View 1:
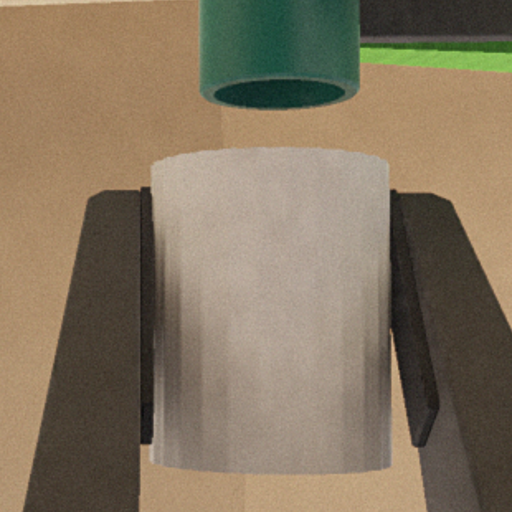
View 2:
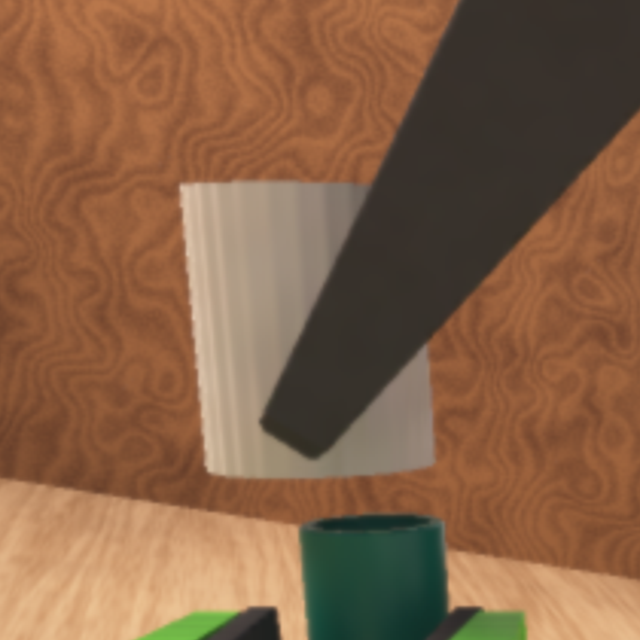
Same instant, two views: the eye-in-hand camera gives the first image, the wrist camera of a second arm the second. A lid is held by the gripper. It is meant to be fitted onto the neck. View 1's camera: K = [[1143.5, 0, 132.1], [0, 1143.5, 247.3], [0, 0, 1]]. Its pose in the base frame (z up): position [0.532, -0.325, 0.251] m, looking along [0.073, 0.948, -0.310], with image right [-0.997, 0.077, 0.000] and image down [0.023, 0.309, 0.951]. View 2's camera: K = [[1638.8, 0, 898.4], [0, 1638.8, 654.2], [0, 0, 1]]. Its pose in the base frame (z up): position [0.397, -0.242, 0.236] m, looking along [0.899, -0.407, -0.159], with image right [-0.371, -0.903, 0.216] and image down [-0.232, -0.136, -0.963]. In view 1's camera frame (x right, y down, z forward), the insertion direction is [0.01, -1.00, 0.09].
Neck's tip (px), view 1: (278, 94)
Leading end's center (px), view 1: (268, 167)
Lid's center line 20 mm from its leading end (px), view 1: (269, 457)
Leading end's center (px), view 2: (323, 465)
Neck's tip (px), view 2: (372, 522)
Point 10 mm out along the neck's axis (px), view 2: (362, 391)
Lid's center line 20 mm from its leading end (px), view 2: (301, 192)
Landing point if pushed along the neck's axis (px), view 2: (327, 523)
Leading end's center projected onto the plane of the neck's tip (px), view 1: (268, 104)
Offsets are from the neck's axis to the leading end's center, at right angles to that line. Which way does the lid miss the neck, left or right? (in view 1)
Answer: left
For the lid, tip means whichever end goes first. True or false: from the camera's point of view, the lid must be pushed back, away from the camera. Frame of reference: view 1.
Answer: False
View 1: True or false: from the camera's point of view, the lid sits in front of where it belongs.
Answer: False
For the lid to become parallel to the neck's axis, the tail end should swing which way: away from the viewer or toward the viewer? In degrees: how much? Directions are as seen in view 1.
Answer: 0.0°
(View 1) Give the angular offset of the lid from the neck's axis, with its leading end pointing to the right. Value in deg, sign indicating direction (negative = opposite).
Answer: 0.0
